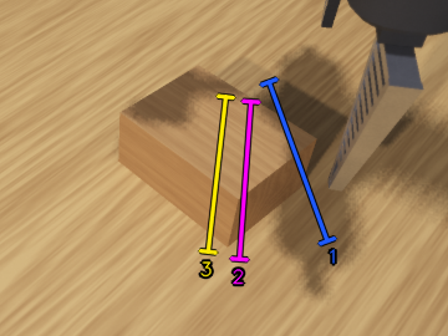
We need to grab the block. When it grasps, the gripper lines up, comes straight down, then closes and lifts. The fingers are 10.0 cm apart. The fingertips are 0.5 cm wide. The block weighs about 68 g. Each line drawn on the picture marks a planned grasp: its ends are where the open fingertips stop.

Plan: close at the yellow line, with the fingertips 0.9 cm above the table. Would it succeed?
Yes.
